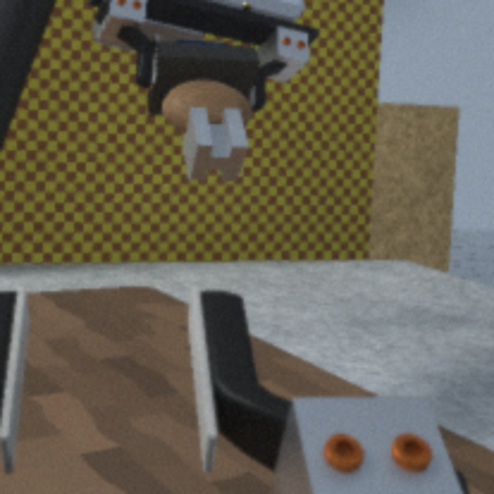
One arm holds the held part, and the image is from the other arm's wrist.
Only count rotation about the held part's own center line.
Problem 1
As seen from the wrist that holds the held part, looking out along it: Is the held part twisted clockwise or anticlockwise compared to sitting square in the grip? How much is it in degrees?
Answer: 11.3° clockwise

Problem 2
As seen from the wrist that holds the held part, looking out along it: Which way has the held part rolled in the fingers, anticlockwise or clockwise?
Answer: clockwise
